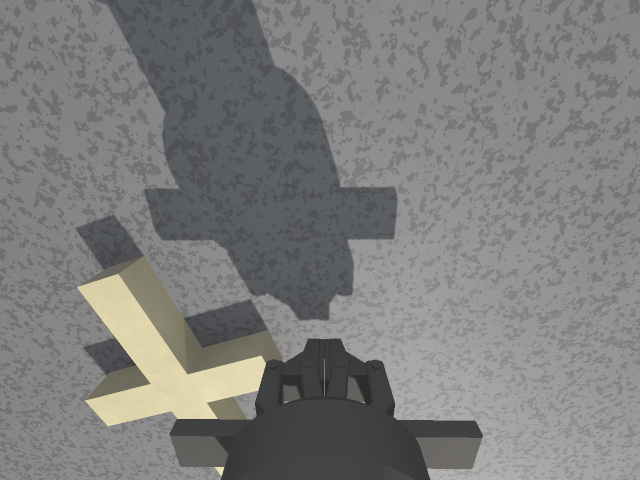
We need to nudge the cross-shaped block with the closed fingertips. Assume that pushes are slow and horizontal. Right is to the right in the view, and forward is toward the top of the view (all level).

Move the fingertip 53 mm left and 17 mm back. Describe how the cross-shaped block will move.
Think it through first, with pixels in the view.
The push goes from [324, 350] to [227, 374].
In the view, it goes mostly left.
The center of mass is at [187, 378]. Projected to the push's height, it's at [183, 386].
The push's line passes through the center of mass.
Pushing left, through the center of mass, slides it with almost no turn.
Answer: It slides along with almost no turn.
